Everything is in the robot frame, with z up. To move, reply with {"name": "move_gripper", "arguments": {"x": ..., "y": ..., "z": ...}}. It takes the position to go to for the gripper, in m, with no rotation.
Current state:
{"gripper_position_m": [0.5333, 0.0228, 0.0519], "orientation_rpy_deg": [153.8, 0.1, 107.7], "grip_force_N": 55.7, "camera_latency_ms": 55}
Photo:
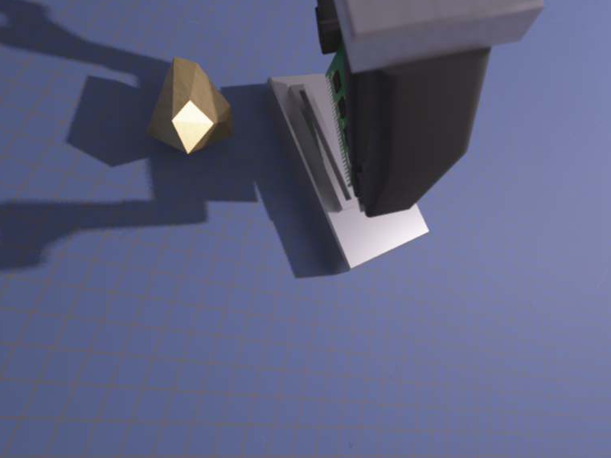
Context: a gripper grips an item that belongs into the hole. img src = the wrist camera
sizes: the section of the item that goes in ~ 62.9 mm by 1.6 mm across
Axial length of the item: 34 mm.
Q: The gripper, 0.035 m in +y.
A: {"name": "move_gripper", "arguments": {"x": 0.5333, "y": 0.0578, "z": 0.0519}}

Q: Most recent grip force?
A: 55.7 N

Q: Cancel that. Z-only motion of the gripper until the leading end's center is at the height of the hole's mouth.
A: {"name": "move_gripper", "arguments": {"x": 0.5333, "y": 0.0228, "z": 0.0443}}
